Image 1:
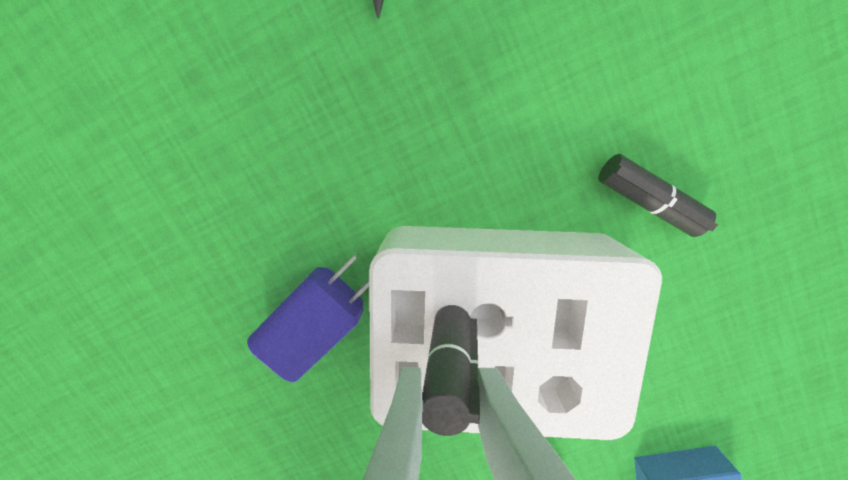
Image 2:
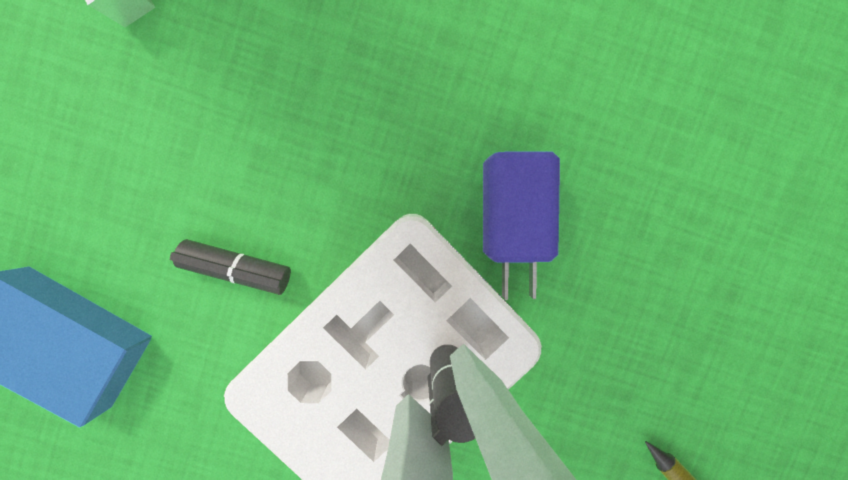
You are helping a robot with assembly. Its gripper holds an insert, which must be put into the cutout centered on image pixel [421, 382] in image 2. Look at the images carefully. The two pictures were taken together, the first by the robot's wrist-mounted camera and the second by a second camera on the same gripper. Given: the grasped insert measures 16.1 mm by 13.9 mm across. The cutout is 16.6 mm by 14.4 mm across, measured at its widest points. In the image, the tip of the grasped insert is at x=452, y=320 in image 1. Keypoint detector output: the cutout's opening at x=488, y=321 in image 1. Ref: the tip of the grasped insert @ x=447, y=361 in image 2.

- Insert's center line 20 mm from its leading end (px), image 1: x=450, y=351
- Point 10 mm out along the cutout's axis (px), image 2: x=421, y=395
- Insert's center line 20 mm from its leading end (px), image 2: x=451, y=379
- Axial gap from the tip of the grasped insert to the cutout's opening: 2 mm
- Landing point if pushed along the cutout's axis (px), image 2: x=446, y=360
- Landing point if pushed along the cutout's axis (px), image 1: x=452, y=318
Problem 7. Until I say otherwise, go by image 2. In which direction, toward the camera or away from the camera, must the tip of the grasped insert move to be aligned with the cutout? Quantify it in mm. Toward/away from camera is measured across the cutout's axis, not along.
8 mm away
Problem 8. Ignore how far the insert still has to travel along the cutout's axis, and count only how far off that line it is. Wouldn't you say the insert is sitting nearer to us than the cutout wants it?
Yes
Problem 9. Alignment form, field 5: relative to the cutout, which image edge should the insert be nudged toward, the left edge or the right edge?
Left edge
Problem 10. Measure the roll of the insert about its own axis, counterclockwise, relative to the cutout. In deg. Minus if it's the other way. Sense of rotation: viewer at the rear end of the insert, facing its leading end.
+0.6
